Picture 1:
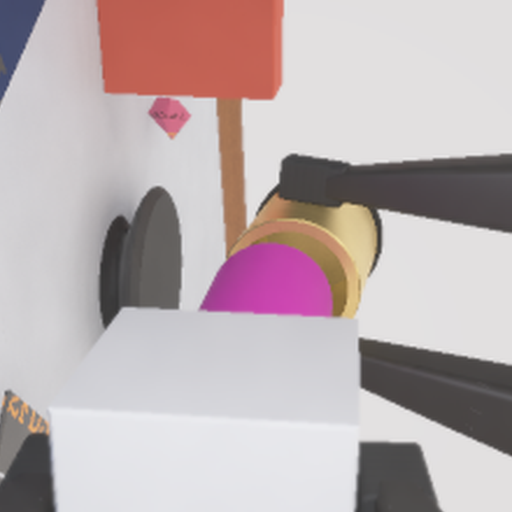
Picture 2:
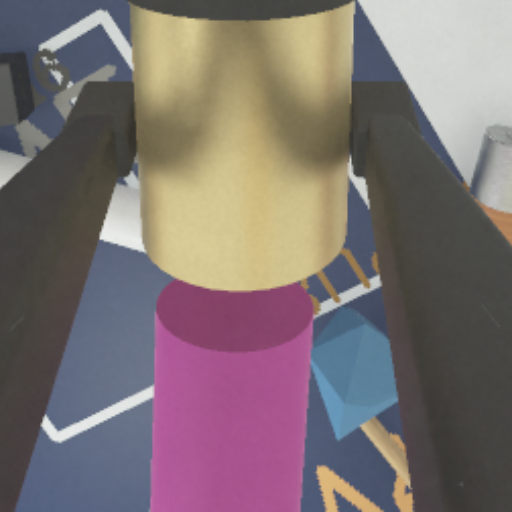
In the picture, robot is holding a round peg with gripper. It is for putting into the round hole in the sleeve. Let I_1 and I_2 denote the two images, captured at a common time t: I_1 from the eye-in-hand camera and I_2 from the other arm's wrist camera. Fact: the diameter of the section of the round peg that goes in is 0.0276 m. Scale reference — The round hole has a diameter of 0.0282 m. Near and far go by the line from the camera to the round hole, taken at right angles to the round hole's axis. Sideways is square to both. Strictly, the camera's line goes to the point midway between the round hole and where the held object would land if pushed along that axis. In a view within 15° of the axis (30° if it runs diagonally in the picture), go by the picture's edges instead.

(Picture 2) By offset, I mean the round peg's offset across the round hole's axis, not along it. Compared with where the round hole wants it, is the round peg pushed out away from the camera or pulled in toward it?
Pushed out

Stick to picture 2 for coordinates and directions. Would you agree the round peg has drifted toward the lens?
No

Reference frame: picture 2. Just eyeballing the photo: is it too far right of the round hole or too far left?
It's too far left.

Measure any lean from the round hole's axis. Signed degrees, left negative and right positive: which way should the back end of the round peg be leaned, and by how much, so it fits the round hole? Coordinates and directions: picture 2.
+3°

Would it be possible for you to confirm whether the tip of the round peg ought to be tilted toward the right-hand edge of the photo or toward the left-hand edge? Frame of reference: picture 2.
It ought to be tilted toward the left-hand edge.

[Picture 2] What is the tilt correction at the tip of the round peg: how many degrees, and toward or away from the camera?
6° toward the camera

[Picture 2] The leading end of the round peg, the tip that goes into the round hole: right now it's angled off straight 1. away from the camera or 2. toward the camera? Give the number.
1
